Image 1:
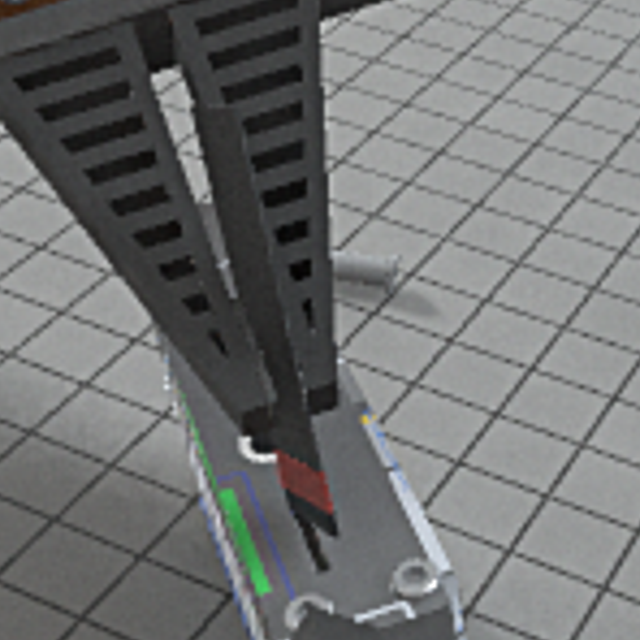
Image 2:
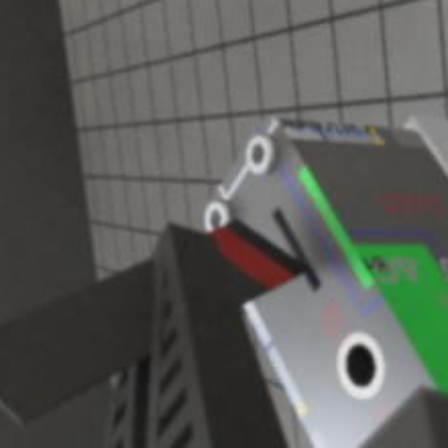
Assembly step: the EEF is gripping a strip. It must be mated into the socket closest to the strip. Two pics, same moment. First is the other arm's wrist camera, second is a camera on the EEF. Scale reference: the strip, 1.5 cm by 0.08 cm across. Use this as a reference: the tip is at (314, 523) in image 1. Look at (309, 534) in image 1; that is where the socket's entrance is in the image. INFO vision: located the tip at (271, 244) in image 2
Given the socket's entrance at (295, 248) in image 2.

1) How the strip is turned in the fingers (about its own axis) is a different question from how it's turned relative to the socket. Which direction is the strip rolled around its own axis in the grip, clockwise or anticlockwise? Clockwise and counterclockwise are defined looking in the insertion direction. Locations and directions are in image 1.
Anticlockwise

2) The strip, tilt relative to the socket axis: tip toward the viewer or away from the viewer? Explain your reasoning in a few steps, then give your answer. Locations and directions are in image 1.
If it were straight, the strip would be seen about 46° from end-on
It's seen about 67° from end-on
Its rear end leans 67 - 46 = 21° away from the viewer, so its tip points toward the viewer
=> Toward

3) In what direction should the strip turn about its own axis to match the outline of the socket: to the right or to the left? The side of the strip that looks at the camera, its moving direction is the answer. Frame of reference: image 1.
Left

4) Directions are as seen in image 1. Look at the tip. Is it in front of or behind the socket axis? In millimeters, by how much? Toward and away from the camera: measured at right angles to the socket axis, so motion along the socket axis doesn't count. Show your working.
Image 1: tip at (314, 523), socket at (309, 534)
Image 2: tip at (271, 244), socket at (295, 248)
Let g be the gap along the axis, d the offset away from image 1's camera, and s the offset to the right in image 1
s ≈ 1.1 mm
In image 1 it looks 1.4 mm out along the axis: 0.72 g + 0.7 d = 1.4
In image 2 it looks 3.7 mm out along the axis: 0.77 g - 0.35 d + 0.53 s = 3.7
Solving: g = 3.4 mm, d = -1.5 mm
=> In front, 1.5 mm

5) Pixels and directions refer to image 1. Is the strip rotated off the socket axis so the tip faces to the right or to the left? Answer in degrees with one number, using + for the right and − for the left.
0

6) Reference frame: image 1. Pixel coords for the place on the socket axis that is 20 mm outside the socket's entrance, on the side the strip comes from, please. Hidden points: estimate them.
(283, 431)

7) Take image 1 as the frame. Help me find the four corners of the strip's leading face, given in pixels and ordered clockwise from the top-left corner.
(289, 511), (294, 509), (339, 536), (334, 538)

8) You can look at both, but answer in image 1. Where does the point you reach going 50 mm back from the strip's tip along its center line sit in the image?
(227, 166)

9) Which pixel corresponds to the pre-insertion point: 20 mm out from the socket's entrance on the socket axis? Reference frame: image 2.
(190, 249)

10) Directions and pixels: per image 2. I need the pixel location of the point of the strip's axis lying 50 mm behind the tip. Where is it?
(28, 363)

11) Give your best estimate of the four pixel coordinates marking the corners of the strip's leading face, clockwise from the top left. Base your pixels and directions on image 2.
(237, 218), (309, 267), (307, 271), (236, 222)

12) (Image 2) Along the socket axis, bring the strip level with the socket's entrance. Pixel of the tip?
(288, 244)

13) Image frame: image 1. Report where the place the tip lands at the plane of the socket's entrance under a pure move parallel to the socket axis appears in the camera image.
(317, 540)

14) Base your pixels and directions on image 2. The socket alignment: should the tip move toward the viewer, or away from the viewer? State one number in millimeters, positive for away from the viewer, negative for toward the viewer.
-1.7

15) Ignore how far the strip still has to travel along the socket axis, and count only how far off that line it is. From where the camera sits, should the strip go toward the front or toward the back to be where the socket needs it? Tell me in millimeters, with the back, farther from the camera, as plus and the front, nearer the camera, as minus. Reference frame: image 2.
-1.7 mm

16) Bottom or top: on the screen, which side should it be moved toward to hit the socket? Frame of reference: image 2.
bottom

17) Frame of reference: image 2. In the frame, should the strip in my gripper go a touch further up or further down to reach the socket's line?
down
